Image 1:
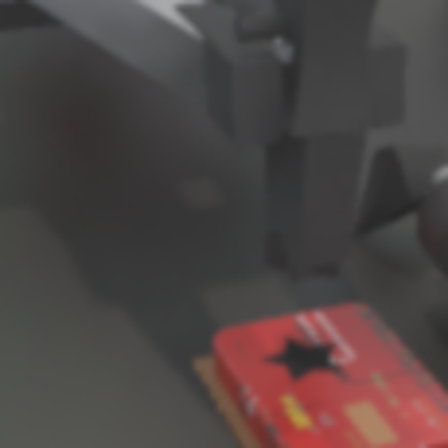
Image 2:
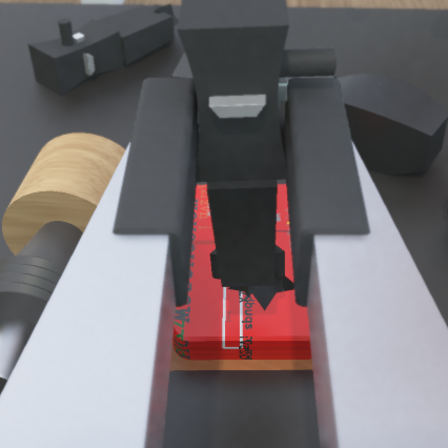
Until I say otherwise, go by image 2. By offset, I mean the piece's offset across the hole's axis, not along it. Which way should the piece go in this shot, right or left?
It should go right.

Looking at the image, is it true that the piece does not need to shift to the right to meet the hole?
No

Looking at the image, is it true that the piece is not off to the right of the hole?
Yes

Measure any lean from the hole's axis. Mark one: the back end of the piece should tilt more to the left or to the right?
right

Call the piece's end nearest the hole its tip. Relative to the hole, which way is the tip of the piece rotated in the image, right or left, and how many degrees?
Right, 2.0 degrees

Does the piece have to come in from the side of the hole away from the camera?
No
